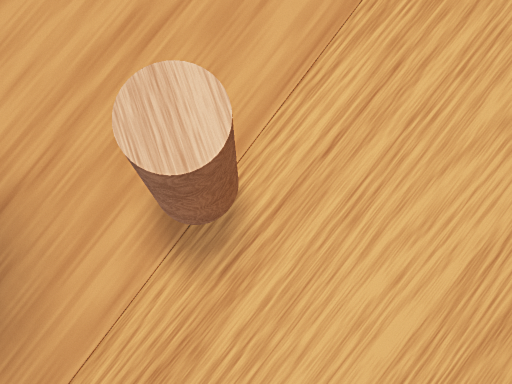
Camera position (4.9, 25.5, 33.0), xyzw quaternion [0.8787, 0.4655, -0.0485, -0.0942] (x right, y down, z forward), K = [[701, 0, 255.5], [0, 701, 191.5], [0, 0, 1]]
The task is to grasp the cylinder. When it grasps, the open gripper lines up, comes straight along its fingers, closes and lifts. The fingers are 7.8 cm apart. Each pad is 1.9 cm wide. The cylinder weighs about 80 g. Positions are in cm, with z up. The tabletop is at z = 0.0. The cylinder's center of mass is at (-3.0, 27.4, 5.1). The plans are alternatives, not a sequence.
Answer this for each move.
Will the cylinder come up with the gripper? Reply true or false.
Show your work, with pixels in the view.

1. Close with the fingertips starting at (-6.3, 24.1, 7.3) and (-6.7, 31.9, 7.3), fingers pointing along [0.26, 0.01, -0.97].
Open fingertips: (62, 115) and (225, 3)
Their height above the table: 7.3 cm
Way in: clear.
Between the pads: nothing. They close 0.6 cm to the side of it.
Answer: false

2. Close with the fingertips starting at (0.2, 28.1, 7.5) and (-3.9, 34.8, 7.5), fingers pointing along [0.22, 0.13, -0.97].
Open fingertips: (242, 195) and (325, 18)
Their height above the table: 7.5 cm
Way in: a finger hits the cylinder at (188, 172).
Answer: false

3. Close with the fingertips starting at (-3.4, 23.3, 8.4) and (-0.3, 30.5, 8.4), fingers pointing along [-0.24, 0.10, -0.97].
Open fingertips: (76, 182) and (288, 142)
Their height above the table: 8.4 cm
Way in: clear.
The fingers overlap it by 1.9 cm from their tips.
Width at the pads: 3.9 cm
Once gripped, the pads press on it about 10° from head-on.
Weight: about 80 g
Center of mass: (186, 155)
The pads can hold that.
Answer: true
